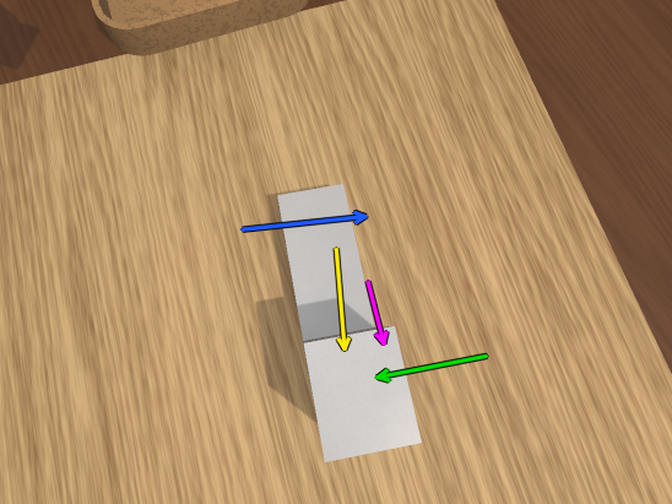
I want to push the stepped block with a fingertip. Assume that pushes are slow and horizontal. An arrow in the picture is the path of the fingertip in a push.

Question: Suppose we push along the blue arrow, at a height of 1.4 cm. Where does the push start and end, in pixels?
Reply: From [243, 229] to [365, 216]

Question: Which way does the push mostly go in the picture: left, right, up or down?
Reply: right

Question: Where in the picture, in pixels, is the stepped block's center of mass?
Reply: [340, 335]

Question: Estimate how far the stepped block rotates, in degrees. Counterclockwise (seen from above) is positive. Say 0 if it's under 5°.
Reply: -37
